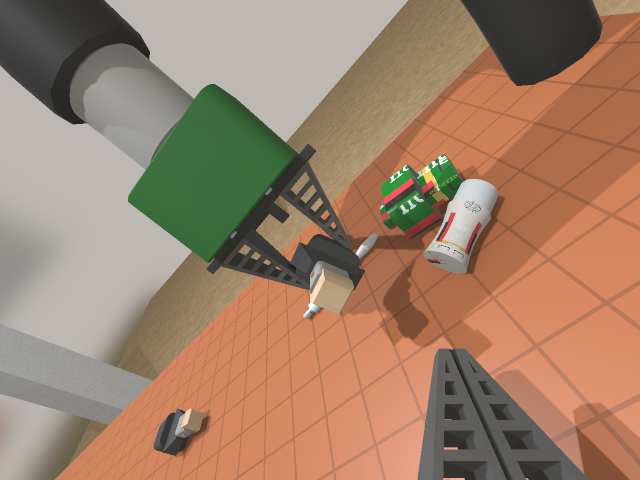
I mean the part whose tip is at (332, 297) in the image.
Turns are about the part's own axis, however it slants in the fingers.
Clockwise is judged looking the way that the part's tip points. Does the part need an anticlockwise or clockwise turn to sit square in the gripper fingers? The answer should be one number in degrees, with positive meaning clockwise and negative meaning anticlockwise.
-16
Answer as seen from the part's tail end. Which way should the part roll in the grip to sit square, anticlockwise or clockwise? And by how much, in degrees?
16 degrees anticlockwise
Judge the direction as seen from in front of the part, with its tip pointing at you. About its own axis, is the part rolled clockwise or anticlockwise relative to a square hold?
anticlockwise
